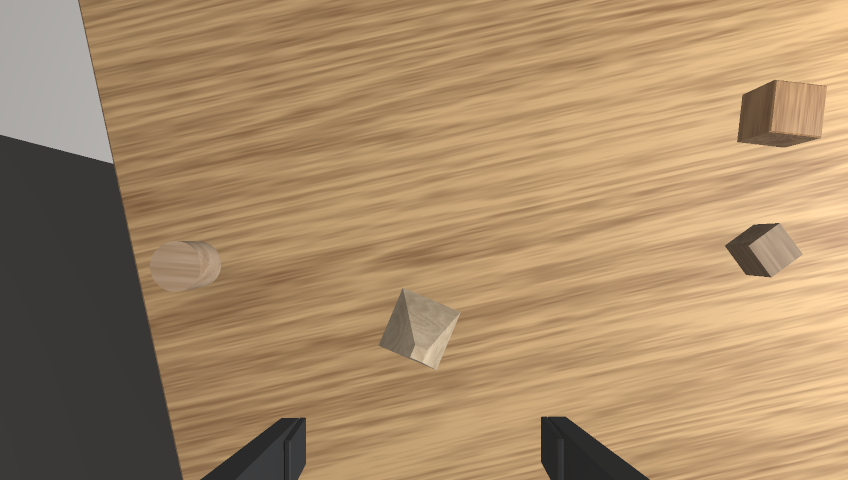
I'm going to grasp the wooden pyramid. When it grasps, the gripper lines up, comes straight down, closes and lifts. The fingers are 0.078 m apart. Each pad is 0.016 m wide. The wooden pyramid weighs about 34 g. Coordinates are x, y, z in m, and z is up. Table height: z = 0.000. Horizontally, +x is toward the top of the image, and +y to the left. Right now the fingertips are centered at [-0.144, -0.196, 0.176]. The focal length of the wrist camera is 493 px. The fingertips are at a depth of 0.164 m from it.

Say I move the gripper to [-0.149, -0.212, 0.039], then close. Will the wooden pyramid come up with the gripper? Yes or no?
Yes

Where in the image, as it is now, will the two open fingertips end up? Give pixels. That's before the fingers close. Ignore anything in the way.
[385, 359] and [512, 358]

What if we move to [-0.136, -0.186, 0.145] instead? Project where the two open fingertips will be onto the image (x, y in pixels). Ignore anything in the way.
[298, 389] and [496, 388]

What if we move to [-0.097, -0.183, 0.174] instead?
[269, 297] and [499, 296]
